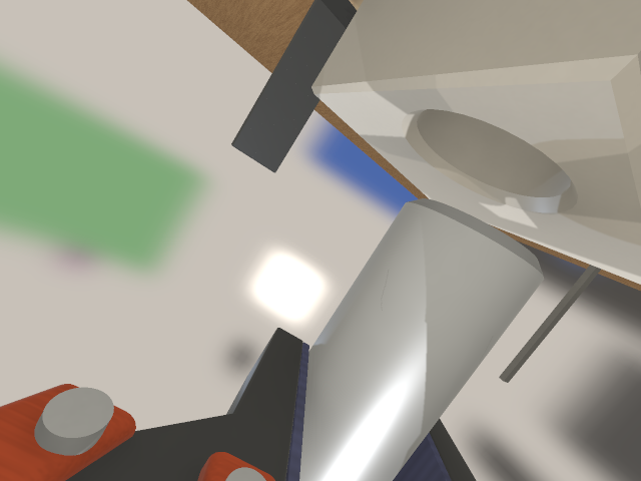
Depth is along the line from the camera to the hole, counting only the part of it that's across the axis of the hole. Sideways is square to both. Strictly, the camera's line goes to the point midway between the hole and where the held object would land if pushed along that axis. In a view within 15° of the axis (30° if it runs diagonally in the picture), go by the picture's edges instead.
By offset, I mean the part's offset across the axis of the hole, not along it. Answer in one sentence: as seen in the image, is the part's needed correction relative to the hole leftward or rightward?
Its needed correction is leftward.
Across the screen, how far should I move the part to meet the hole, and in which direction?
5.9 mm to the left
